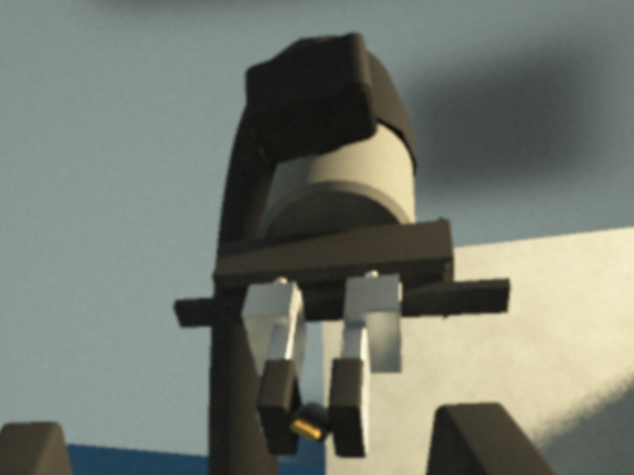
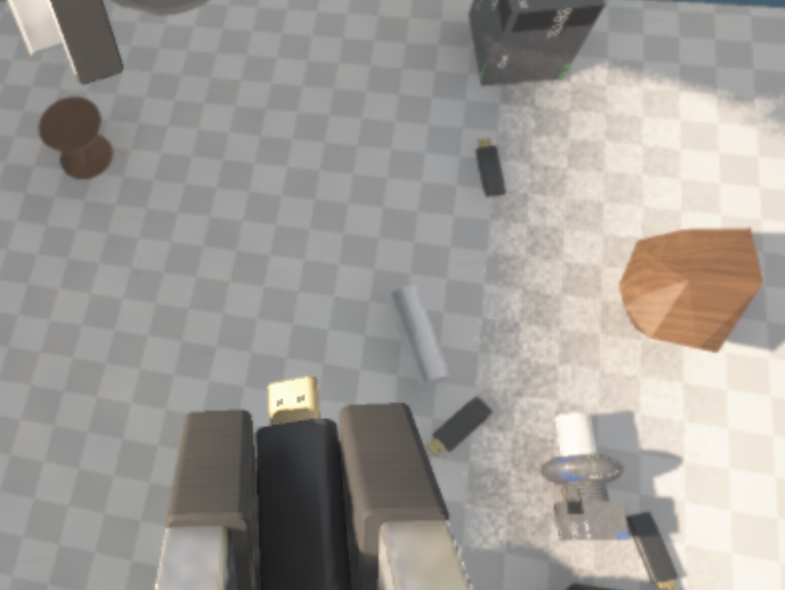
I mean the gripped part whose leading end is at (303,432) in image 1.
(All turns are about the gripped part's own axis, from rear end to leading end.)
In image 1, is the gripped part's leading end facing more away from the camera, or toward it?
toward
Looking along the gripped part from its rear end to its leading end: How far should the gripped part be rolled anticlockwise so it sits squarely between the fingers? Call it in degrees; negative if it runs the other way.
-27
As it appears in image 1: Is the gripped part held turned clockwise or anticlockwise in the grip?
clockwise
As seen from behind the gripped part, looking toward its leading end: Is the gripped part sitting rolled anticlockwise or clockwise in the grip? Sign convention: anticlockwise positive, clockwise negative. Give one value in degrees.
27
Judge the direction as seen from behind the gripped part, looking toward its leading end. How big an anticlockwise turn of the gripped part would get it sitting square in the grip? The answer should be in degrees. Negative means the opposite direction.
-27
